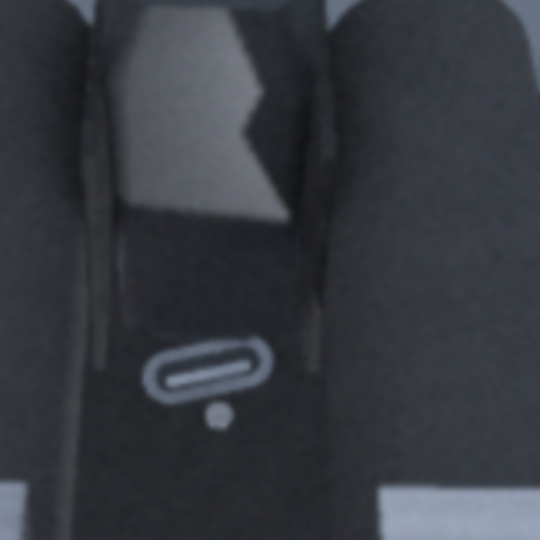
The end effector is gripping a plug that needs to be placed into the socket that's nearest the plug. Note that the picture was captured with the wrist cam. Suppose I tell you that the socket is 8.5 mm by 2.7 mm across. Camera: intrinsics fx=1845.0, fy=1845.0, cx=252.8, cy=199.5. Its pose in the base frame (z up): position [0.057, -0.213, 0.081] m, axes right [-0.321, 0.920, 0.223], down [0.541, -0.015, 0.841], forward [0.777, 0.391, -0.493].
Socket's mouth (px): (207, 369)
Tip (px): (205, 327)
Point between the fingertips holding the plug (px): (209, 87)
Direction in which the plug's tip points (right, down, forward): [-0.03, 0.45, 0.89]
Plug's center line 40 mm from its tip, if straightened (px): (176, 12)
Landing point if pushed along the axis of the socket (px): (209, 375)
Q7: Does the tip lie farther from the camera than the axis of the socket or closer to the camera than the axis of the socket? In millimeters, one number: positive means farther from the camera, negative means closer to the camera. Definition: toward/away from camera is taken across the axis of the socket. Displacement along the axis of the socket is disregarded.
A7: -0.6
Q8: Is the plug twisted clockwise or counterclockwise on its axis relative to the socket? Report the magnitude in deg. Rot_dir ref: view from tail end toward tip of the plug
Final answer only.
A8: Clockwise, 13°
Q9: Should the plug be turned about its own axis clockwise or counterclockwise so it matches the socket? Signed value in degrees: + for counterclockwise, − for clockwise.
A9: 13
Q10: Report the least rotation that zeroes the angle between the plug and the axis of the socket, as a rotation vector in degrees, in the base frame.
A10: [1, -4, 2]
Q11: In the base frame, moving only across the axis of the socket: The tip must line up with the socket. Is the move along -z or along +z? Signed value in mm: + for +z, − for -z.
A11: -0.6
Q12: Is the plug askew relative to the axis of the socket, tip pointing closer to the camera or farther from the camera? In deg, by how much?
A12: Farther, 4°
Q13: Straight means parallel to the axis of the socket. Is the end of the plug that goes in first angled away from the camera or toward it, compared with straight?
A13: away
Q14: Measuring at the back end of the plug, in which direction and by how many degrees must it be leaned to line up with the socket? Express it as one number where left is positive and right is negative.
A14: +2°
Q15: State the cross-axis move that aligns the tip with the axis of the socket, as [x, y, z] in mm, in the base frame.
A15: [0.0, 0.0, -0.6]
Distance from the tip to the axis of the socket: 0.6 mm
